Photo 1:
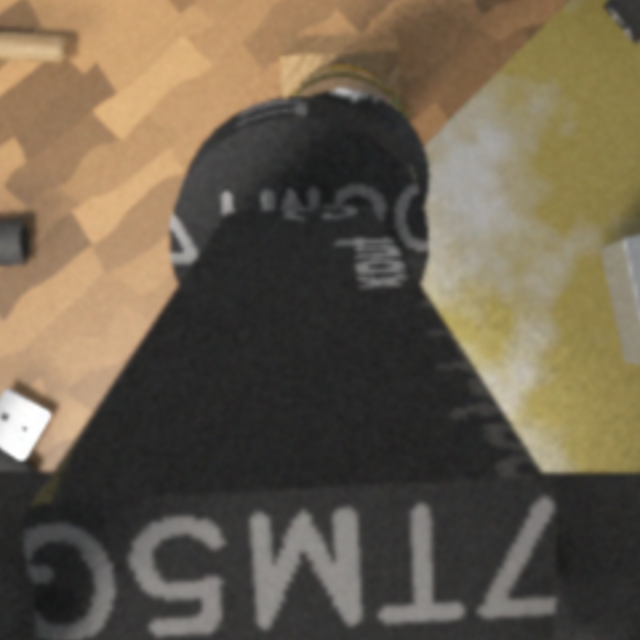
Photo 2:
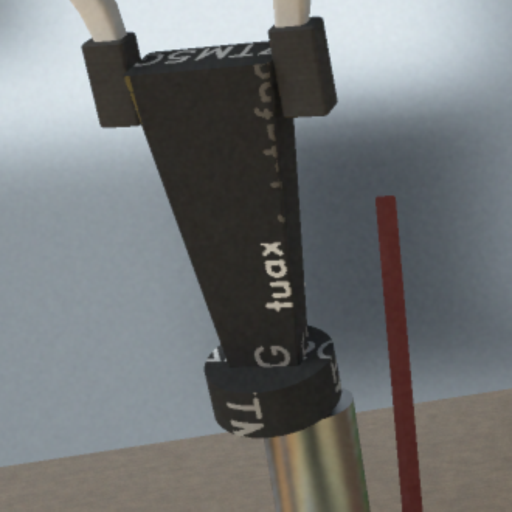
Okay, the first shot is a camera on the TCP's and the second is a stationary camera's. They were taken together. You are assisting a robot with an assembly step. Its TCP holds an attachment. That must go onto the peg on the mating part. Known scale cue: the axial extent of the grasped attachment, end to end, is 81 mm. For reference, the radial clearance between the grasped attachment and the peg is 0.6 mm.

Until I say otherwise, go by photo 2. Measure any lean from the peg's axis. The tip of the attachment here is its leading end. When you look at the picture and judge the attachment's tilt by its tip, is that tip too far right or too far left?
The tip is too far right.
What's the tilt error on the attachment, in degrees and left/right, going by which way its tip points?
2° right
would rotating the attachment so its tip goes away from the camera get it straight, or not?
no
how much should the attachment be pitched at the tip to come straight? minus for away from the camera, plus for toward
+9°
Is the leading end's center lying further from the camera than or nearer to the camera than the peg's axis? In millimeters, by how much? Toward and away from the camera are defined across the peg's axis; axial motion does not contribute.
1.8 mm nearer
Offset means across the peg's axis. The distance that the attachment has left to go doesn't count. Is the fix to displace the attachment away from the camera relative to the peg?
Yes
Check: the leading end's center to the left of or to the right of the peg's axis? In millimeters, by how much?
6.1 mm left
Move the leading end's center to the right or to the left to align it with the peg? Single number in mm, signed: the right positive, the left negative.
6.1
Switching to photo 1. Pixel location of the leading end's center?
(300, 214)
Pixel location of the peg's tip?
(341, 178)
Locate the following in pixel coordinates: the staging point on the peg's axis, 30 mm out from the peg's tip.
(341, 209)
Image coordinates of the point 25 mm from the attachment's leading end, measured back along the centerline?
(299, 286)
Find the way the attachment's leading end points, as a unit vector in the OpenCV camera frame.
[-0.03, -0.27, 0.96]
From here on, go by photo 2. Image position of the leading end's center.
(278, 401)
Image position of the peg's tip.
(306, 403)
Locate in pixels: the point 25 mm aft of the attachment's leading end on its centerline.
(257, 302)
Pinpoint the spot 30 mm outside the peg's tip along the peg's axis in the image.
(286, 276)
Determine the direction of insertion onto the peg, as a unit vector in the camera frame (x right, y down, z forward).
[0.14, 0.97, 0.17]
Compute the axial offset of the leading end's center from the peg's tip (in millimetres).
2.5
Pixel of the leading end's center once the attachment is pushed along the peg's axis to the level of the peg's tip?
(279, 411)
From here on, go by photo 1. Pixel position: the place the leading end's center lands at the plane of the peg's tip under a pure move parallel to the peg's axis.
(300, 211)
